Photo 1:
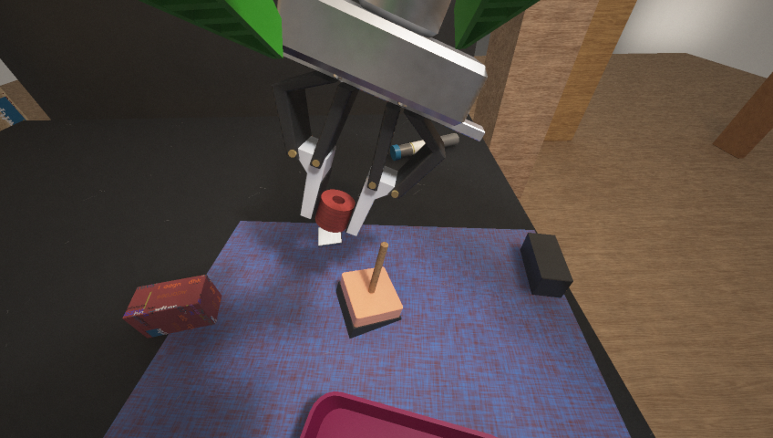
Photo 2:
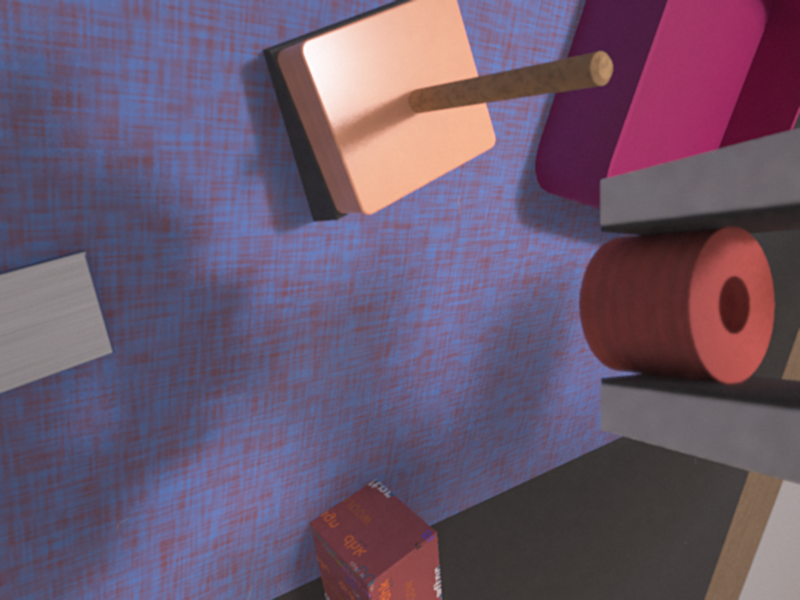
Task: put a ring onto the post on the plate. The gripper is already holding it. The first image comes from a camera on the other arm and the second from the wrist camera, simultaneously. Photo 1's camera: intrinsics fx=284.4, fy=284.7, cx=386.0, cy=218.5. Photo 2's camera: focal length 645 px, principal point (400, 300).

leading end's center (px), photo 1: (331, 221)
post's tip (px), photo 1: (385, 243)
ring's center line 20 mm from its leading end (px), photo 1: (338, 200)
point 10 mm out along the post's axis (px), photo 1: (387, 234)
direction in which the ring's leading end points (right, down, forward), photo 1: [-0.35, 0.75, 0.57]
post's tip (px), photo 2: (605, 67)
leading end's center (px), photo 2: (623, 304)
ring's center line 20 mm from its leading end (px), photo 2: (730, 305)
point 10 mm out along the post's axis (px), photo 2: (653, 59)
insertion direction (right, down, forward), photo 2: [-0.58, -0.14, 0.81]
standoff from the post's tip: 9.1 mm
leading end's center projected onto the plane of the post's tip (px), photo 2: (583, 297)
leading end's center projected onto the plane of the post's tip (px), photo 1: (330, 230)
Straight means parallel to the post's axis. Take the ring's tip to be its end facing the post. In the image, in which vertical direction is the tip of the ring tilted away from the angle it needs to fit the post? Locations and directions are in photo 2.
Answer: Down
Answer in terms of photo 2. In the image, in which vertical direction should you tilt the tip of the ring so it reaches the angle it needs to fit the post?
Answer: Up
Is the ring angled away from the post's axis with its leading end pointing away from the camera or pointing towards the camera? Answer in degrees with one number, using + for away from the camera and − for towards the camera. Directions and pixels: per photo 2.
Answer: 1
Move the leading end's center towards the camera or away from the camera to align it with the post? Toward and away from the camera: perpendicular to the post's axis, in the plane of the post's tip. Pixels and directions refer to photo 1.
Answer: towards
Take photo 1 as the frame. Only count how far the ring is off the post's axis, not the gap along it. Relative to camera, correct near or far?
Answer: Near
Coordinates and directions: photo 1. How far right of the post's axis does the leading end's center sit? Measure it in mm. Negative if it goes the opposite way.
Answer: -43.2
